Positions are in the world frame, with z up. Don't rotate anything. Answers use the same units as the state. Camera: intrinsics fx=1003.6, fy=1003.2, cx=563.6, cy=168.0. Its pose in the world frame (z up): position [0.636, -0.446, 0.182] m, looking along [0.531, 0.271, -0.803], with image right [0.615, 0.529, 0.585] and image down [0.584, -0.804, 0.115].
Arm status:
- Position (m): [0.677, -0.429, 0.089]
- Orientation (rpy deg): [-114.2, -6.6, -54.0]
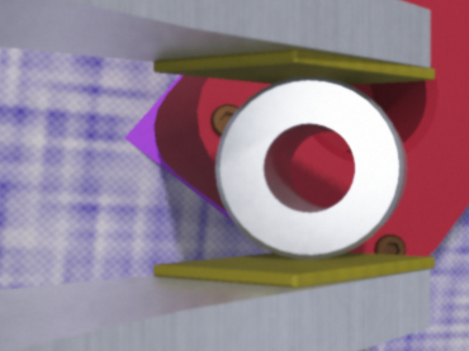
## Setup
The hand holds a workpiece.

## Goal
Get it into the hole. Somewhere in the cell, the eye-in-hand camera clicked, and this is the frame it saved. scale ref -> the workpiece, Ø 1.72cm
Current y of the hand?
-0.429
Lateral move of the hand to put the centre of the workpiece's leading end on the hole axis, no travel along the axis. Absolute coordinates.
[0.680, -0.414, 0.089]
